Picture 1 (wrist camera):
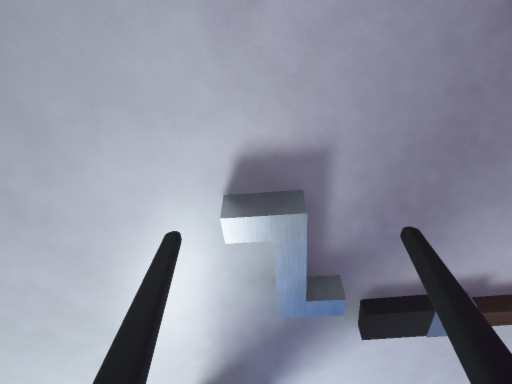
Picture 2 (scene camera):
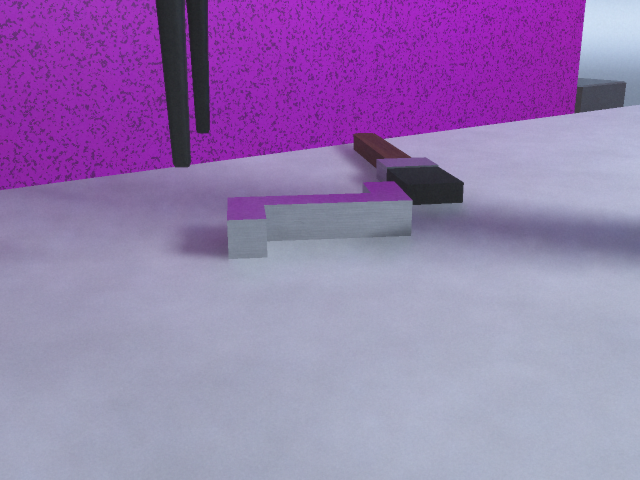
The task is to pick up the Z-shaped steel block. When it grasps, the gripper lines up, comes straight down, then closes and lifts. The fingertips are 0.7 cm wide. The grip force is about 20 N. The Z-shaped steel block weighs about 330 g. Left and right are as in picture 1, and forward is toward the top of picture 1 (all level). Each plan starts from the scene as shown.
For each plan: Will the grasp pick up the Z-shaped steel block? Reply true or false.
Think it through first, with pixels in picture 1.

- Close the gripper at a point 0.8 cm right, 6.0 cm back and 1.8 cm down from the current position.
Open fingertips: (218, 290) and (372, 288)
Their height above the table: 2.7 cm
Way in: clear.
Between the pads: nothing. They close 0.9 cm short of it.
Answer: false

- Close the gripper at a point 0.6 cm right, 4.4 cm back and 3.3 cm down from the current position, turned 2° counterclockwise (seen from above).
Open fingertips: (214, 250) and (367, 244)
Their height above the table: 1.1 cm
Way in: clear.
The fingers overlap it by 0.7 cm from their tips.
Width at the pads: 1.6 cm
Once gripped, the pads press on it head-on.
Weight: about 330 g
Center of mass: (289, 261), 1.4 cm horizontally from the middle of where it's gripped
The pads can hold that.
Answer: true

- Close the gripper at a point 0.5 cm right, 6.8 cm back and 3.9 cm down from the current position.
Open fingertips: (218, 268) and (354, 265)
Their height above the table: 0.5 cm
Way in: clear.
The fingers overlap it by 1.3 cm from their tips.
Width at the pads: 1.6 cm
Once gripped, the pads press on it head-on.
Weight: about 330 g
Center of mass: (289, 261), 1.0 cm horizontally from the middle of where it's gripped
The pads can hold that.
Answer: true
